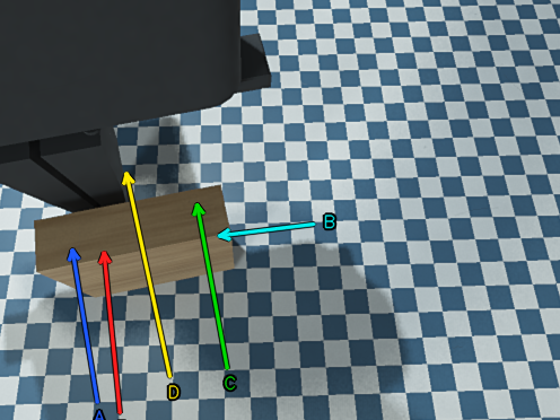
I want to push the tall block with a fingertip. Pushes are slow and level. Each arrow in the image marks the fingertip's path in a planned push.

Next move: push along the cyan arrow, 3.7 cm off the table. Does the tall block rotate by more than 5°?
No.
